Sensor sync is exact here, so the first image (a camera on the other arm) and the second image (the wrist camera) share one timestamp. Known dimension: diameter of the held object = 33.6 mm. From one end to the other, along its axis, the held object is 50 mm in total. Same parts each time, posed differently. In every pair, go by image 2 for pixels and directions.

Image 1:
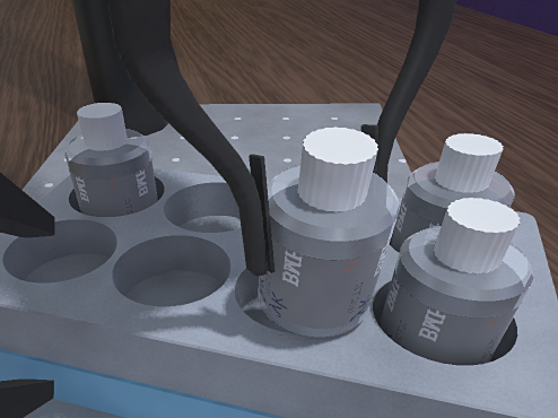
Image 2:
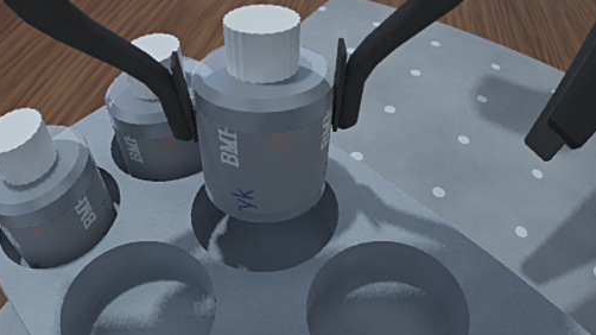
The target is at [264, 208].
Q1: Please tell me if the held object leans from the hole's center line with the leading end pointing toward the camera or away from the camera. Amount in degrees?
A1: Toward, 5 degrees
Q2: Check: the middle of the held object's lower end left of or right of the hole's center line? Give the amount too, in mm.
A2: Right, 0.6 mm
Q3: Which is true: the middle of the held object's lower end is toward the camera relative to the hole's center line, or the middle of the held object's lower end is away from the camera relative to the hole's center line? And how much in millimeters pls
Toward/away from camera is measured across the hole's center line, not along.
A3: Away, 7.8 mm
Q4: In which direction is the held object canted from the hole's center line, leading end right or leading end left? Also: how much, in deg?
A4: Left, 2 degrees

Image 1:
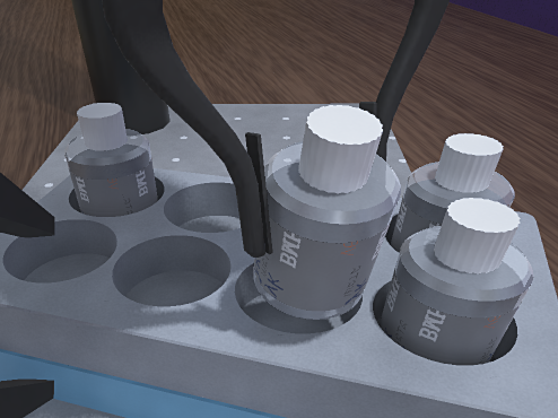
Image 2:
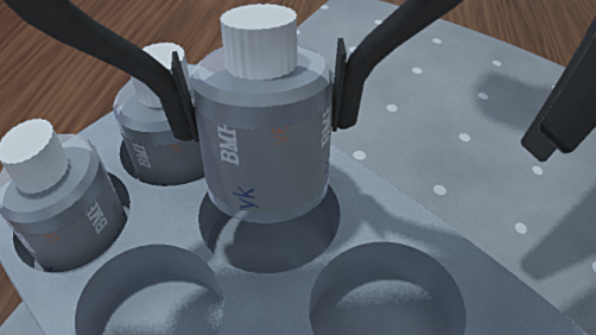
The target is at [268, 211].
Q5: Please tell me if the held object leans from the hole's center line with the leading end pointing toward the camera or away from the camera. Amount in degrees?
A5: Toward, 9 degrees
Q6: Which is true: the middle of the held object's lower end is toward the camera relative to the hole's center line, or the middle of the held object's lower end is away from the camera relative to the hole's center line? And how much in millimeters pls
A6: Away, 4.2 mm
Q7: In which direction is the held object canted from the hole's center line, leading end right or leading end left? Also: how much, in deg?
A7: Left, 2 degrees

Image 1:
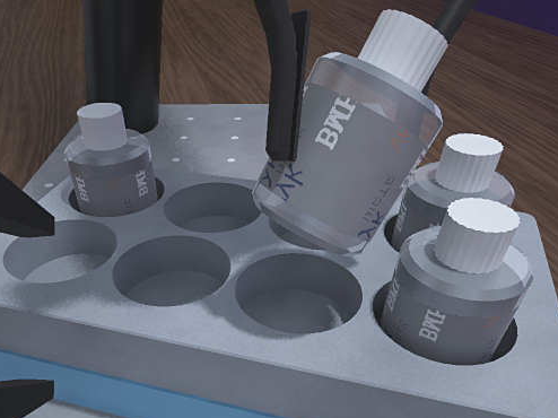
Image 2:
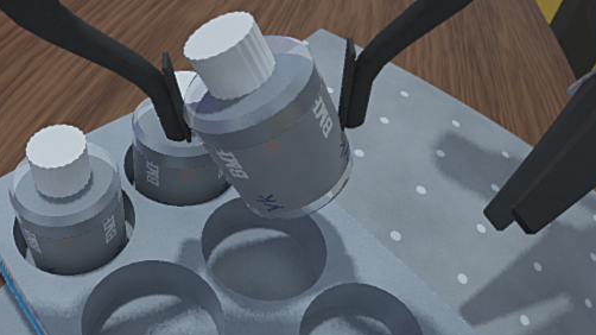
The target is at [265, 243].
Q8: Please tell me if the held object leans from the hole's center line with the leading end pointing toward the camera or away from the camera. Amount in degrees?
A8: Away, 11 degrees
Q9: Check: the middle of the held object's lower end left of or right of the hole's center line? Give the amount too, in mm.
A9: Right, 3.0 mm
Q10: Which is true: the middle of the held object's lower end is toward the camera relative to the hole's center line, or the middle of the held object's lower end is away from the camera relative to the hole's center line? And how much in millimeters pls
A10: Away, 6.9 mm
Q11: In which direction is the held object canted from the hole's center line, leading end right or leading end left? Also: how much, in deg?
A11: Right, 31 degrees

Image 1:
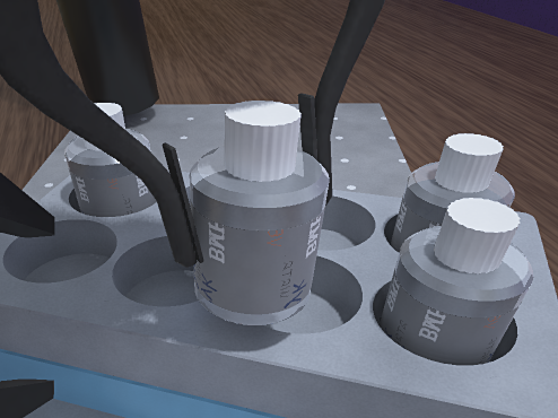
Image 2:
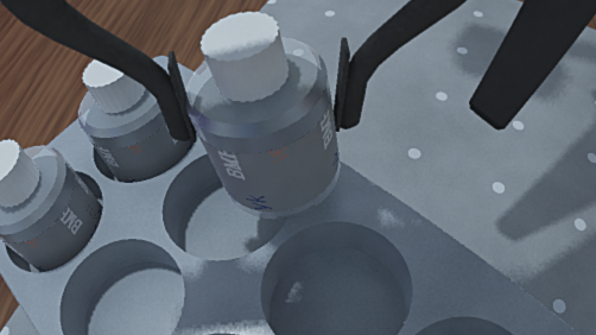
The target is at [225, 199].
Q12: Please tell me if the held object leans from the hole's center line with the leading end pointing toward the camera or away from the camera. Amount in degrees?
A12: Toward, 1 degree
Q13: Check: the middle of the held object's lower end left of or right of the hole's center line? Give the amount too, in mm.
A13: Right, 18.4 mm
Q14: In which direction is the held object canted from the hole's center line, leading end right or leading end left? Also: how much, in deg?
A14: Right, 3 degrees

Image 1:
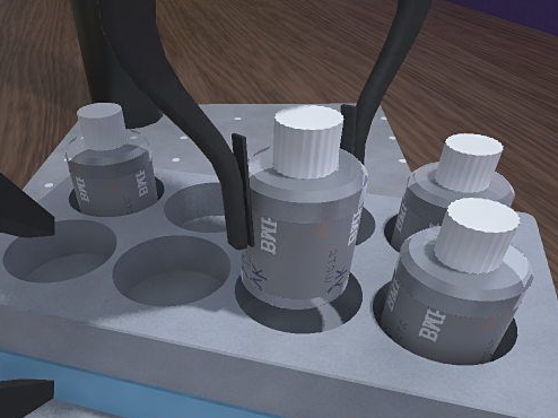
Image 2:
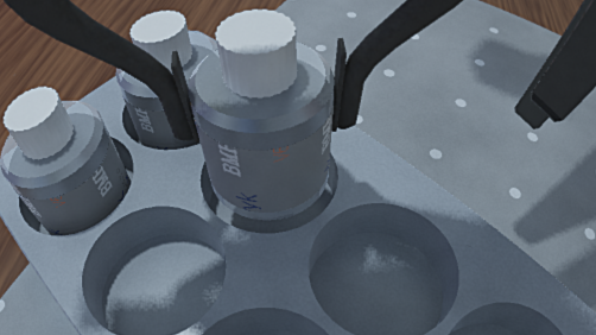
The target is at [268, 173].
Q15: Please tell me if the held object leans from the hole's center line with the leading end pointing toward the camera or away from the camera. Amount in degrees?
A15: 0 degrees
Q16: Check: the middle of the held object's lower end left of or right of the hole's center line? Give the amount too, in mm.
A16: Right, 0.2 mm
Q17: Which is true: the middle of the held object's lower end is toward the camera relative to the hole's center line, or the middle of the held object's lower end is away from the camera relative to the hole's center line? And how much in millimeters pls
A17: Toward, 2.4 mm
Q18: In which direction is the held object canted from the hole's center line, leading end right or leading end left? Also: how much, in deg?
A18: 0 degrees
